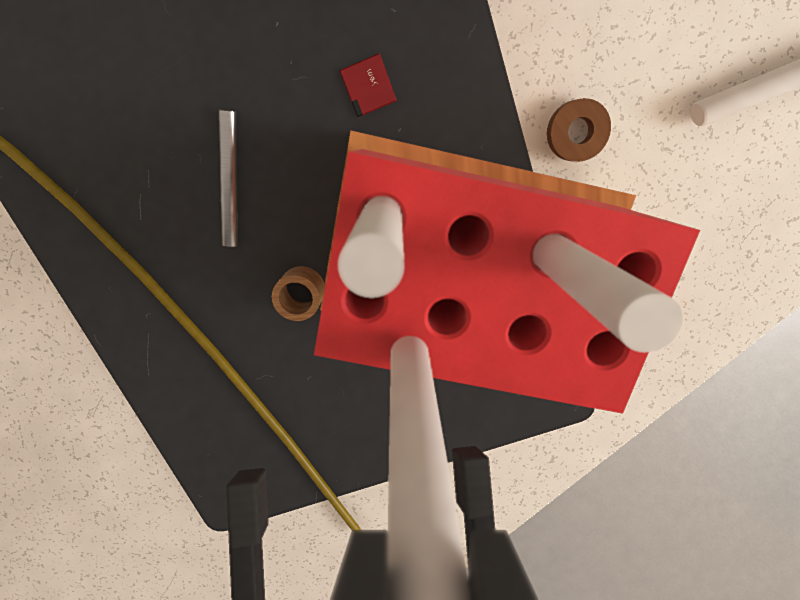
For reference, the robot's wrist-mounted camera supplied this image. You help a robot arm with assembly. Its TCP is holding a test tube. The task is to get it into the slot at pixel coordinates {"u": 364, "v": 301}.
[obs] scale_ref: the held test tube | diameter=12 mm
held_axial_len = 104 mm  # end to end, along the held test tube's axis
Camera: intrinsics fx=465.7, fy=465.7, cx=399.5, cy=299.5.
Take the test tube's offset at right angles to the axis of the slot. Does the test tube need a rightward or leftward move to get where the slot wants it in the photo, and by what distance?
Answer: Leftward, 15.2 mm
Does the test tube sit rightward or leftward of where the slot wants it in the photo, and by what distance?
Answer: Rightward, 15.2 mm
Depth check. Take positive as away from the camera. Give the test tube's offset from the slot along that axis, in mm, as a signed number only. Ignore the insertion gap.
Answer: +15.2
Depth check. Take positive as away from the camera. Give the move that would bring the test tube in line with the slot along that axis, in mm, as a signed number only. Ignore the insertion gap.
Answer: -15.2
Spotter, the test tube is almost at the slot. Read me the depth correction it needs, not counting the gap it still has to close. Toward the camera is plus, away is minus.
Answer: +15.2 mm
